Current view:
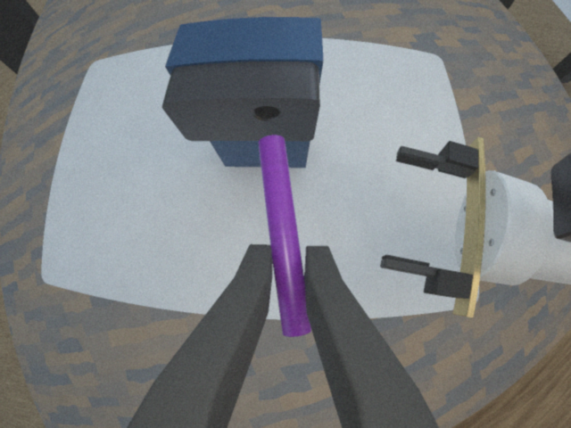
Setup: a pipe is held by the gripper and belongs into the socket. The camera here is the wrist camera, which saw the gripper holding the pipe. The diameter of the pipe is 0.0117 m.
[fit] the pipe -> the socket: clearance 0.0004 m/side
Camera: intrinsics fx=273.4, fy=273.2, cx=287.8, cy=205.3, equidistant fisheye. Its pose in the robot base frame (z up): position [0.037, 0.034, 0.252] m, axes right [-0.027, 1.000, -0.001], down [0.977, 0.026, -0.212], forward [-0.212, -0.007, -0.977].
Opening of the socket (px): (267, 114)
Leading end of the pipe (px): (271, 141)
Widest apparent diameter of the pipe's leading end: 26 px
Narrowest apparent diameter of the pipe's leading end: 11 px
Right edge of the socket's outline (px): (279, 114)
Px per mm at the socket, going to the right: 2.0
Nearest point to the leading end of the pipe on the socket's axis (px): (264, 146)
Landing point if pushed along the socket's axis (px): (273, 108)
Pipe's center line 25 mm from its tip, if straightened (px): (268, 195)

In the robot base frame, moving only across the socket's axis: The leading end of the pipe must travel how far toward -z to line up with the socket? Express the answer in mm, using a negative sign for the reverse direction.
5

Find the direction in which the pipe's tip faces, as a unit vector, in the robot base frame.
[-0.99, -0.16, -0.01]

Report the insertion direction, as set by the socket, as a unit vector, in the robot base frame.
[-1.00, 0.00, 0.00]

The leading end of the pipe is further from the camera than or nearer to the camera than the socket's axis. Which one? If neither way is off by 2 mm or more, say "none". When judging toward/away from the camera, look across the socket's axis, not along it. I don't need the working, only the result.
Nearer

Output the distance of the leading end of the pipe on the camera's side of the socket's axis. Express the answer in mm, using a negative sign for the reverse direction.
5

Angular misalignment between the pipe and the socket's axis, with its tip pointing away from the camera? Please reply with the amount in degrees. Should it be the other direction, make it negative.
1.2

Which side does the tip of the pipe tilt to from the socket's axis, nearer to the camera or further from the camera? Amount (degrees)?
Further, 1.2°
